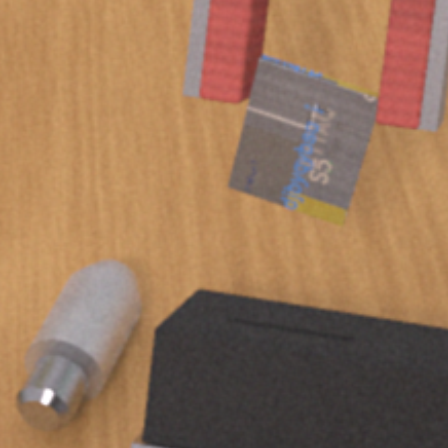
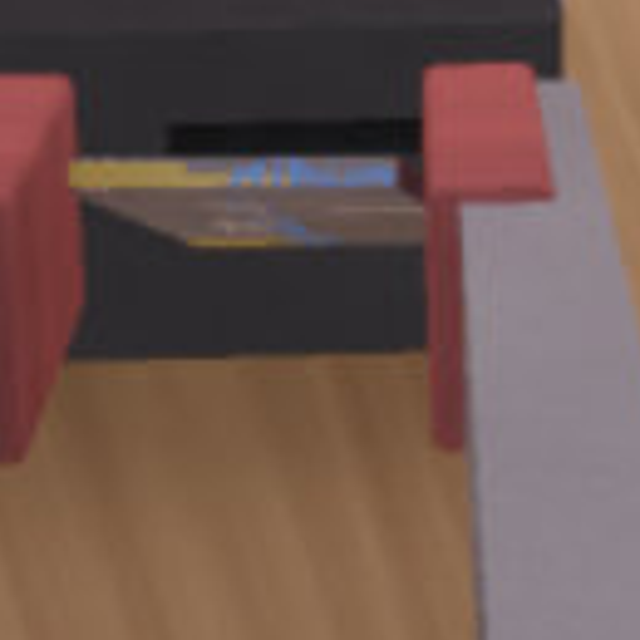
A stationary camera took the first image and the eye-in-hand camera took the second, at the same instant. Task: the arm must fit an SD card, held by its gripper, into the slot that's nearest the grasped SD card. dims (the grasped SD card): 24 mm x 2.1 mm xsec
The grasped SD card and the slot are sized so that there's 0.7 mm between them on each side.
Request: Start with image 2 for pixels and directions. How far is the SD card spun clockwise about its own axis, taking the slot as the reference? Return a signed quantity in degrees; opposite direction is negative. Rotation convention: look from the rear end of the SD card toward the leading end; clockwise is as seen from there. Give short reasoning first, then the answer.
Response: Across its leading end, its midline runs from (335, 245) to (336, 219)
Matched to the slot, that would run from (335, 245) to (336, 219)
So it's rolled about 0°
=> 0

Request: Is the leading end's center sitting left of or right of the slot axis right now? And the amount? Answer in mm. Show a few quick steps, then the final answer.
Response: Leading end at (335, 232), slot at (303, 138)
Gap along the axis ≈ 24.7 mm
Pushed straight in, it lands at (344, 138)
Its miss has a component of 40.6 px right
Scale that way ≈ 10.7 px/mm
Offset = 40.6 / 10.7 = 3.8 mm
=> Right, 3.8 mm

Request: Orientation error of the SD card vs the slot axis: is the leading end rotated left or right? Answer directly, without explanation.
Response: Right

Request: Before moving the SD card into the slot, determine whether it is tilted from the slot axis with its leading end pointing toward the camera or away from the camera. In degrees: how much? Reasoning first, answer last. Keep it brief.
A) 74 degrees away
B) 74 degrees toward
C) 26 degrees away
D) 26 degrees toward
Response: Leading end at (335, 232)
30 mm back along its center line: (237, 177)
If it were straight, that would be at (322, 384)
The difference has a component of 174.2 px toward the camera
At about 13.39 px/mm, that's 174.2 / 13.39 = 13.0 mm
Its rear end leans asin(13.0 / 30) = 26° that way, so its leading end points away from the camera
=> C
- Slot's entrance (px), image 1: (289, 329)
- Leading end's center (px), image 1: (285, 204)
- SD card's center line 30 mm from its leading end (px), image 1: (319, 85)
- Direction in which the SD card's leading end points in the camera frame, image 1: [-0.22, 0.79, 0.58]
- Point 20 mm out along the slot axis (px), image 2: (292, 213)
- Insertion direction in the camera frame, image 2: [-0.04, -0.21, 0.98]
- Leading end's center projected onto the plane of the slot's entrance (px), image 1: (270, 326)

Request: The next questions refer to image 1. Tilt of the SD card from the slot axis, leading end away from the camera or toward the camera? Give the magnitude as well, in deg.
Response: Away, 29 degrees

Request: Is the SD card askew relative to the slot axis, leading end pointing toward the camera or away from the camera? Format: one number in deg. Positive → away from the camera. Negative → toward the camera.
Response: 29
